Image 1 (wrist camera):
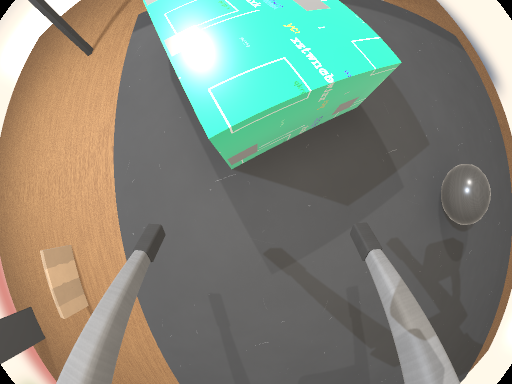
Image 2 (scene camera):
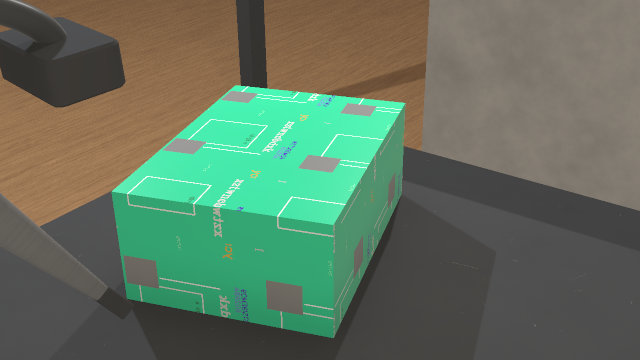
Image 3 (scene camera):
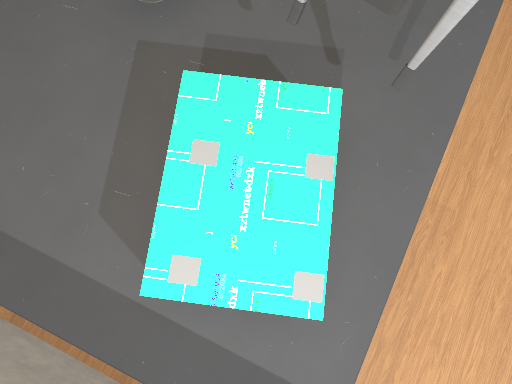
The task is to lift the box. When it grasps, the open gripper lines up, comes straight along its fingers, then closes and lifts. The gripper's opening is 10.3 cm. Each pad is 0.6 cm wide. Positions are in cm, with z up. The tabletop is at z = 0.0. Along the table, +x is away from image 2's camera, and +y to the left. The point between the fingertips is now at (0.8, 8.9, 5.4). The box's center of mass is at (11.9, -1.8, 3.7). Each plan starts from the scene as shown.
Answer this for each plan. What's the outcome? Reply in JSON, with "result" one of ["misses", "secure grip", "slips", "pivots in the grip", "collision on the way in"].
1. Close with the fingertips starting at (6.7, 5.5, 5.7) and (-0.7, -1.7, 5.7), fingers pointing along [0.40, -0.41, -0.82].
{"result": "collision on the way in"}
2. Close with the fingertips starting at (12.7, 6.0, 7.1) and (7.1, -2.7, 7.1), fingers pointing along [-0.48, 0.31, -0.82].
{"result": "collision on the way in"}
